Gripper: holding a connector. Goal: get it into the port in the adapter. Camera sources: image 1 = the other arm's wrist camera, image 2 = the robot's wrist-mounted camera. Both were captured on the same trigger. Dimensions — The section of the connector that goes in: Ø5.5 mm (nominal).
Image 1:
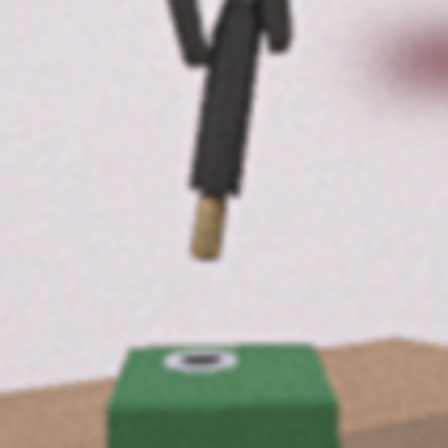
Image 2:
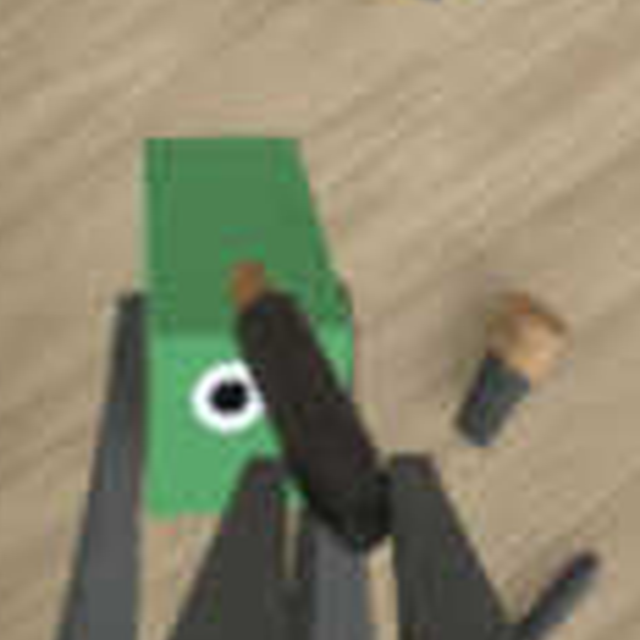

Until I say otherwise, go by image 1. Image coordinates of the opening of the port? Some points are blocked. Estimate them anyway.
(200, 360)
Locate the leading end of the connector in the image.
(204, 260)
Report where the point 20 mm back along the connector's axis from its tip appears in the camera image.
(221, 139)
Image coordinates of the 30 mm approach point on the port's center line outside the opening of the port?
(197, 141)
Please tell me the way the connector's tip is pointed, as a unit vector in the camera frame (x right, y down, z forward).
[-0.14, 0.98, -0.14]
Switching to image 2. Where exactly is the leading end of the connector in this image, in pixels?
(245, 276)
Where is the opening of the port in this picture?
(229, 396)
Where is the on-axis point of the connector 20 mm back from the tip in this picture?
(290, 372)
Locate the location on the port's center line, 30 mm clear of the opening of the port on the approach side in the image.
(252, 567)
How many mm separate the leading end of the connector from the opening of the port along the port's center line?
10 mm
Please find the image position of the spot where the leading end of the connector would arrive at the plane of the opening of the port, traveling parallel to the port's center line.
(238, 236)
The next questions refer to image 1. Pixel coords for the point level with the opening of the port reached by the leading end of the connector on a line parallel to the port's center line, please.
(205, 320)
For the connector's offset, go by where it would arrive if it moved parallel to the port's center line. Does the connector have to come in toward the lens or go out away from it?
in
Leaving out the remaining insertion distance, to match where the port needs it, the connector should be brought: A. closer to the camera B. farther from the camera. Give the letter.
A
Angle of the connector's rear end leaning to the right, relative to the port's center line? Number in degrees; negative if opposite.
9
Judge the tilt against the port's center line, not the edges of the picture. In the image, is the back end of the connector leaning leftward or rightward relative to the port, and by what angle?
Rightward, 9°
